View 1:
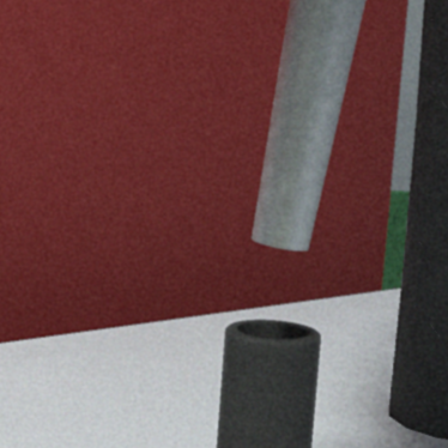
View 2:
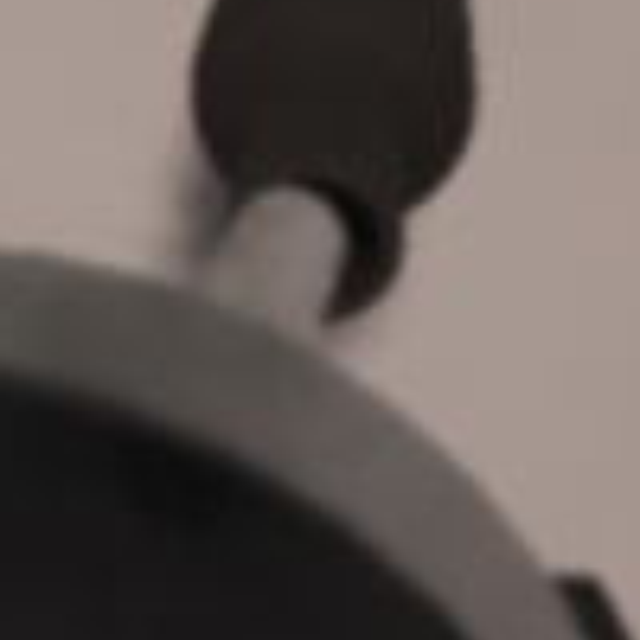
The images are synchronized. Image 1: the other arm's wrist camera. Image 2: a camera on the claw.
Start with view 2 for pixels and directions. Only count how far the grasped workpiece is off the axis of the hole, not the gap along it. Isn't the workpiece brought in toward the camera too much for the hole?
Yes
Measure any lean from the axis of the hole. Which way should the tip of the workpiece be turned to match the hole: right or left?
Left
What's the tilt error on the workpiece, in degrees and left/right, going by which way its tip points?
7° right
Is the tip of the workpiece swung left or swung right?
It's swung right.
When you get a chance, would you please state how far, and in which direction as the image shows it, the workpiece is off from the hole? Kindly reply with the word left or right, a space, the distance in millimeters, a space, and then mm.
left 2.1 mm
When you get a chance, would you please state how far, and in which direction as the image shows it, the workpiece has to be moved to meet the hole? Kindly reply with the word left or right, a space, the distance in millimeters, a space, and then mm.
right 2.1 mm
